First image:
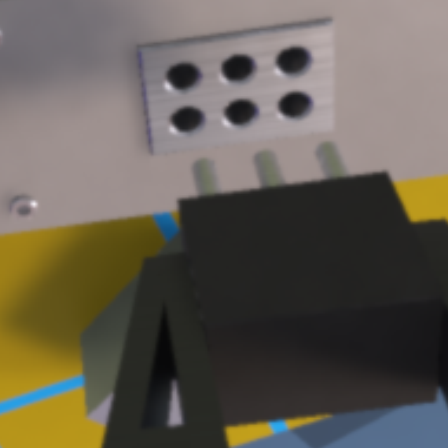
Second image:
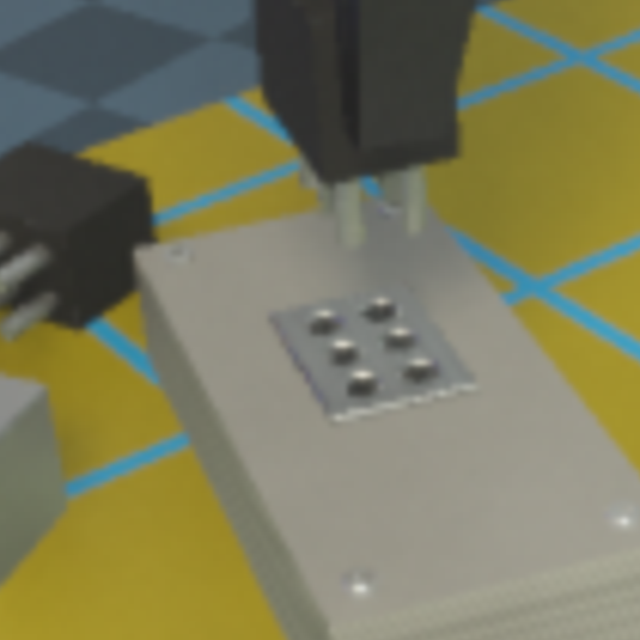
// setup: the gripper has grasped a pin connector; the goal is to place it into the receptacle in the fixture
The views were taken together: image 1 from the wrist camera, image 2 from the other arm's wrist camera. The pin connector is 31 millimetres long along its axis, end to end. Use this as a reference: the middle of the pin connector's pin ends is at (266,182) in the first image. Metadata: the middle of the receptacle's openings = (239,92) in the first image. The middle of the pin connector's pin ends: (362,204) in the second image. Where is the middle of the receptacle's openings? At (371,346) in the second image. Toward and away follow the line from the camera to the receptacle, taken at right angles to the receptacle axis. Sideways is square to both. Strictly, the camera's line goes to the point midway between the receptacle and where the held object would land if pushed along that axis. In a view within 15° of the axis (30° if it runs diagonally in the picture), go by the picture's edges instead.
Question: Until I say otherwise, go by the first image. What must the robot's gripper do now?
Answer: It's lined up and straight, so slide it straight in.
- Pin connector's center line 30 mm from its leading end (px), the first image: (322,360)
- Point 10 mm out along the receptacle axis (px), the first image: (252,133)
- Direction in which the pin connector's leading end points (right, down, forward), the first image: [-0.02, -0.54, 0.84]
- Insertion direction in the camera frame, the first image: [-0.02, -0.55, 0.84]
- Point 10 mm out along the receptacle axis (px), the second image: (367,279)
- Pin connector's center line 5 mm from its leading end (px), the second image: (360,168)
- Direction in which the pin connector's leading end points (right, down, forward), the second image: [0.06, 0.77, 0.64]
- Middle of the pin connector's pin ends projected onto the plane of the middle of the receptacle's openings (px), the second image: (370,345)
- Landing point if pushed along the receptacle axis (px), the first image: (237,92)

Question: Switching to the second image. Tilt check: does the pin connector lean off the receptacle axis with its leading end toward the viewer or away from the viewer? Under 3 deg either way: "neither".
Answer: neither
